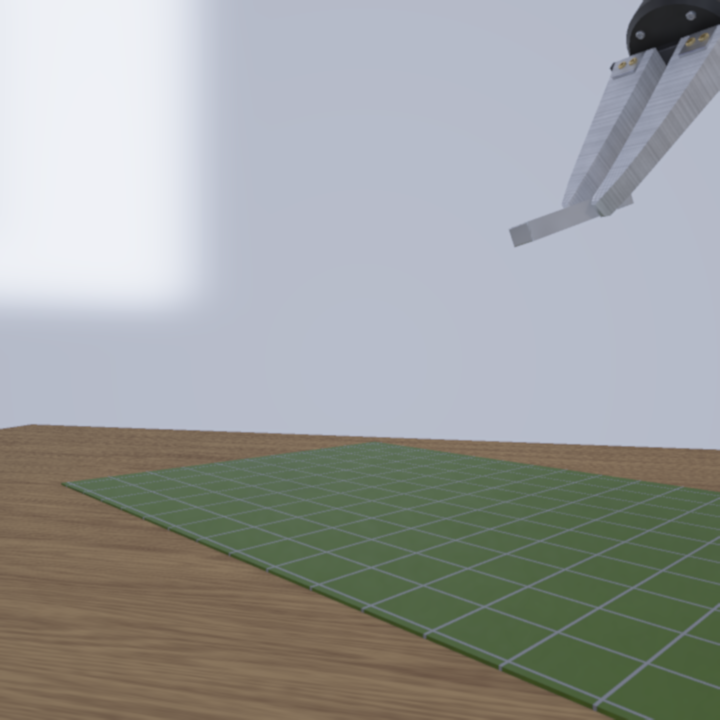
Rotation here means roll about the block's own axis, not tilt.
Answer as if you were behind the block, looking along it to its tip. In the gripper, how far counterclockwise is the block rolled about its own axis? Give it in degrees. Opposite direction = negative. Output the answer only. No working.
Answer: -10
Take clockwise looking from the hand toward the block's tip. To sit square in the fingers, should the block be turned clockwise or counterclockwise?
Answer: counterclockwise
